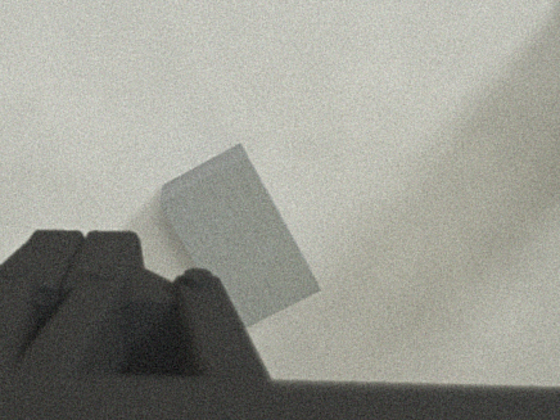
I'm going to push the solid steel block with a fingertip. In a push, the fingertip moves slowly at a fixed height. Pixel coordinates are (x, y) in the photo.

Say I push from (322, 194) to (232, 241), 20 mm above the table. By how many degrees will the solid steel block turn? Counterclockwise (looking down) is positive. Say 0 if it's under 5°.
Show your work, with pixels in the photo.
In the photo, it goes mostly left.
The center of mass is at (238, 235).
The push's line passes through the center of mass.
Pushing left, through the center of mass, slides it with almost no turn.
Answer: 0
